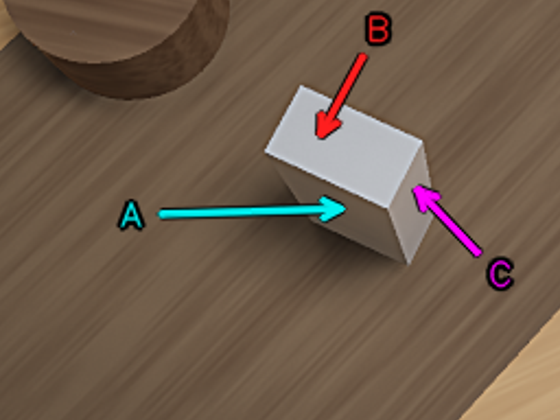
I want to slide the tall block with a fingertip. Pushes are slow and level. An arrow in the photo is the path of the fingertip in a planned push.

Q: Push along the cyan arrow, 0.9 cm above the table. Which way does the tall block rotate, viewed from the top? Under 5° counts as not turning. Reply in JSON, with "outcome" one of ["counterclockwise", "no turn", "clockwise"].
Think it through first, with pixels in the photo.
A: The push goes from [161, 214] to [340, 208].
In the photo, it goes mostly right.
The center of mass is at [360, 185]. Projected to the push's height, it's at [370, 208].
The push's line passes through the center of mass.
Pushing right, through the center of mass, slides it with almost no turn.
Answer: {"outcome": "no turn"}
